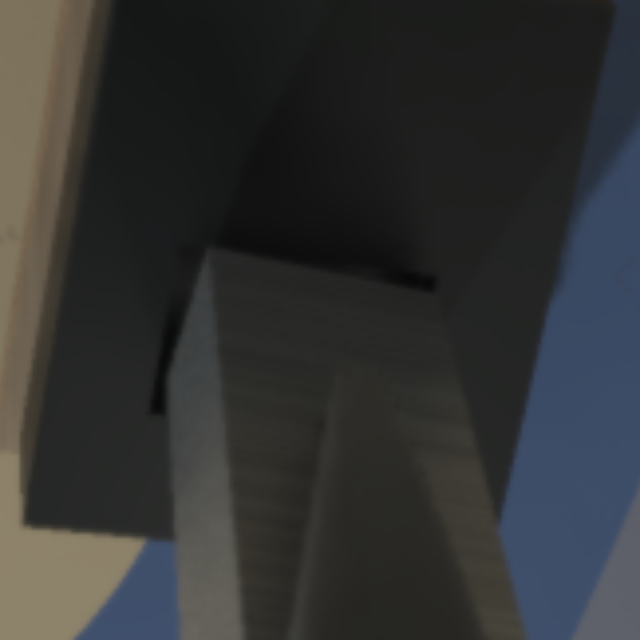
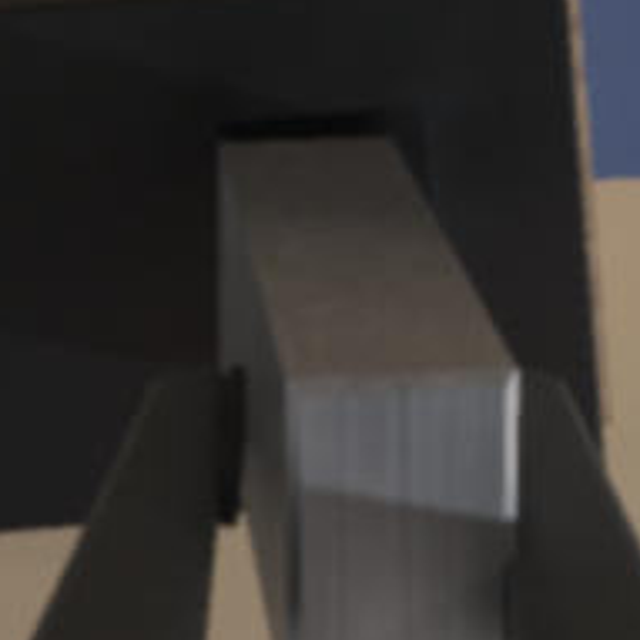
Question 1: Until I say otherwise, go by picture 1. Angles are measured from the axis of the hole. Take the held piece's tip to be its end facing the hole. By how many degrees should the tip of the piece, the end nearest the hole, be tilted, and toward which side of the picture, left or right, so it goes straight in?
4° to the left
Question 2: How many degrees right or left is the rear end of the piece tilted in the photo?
4° left.
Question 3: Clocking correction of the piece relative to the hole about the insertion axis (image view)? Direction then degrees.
CCW 5 deg
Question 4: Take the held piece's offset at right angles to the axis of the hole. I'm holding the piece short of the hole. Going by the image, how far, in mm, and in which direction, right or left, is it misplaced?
1 mm, right
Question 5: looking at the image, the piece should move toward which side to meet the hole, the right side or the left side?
the left side
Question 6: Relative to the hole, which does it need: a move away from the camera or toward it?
away
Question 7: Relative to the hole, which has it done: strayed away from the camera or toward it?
toward
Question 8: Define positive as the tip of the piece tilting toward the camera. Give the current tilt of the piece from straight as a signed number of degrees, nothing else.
6
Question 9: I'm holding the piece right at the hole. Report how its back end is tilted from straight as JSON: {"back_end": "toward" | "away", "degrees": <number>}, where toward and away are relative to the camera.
{"back_end": "away", "degrees": 6}
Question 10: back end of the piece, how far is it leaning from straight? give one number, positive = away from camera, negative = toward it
+6°
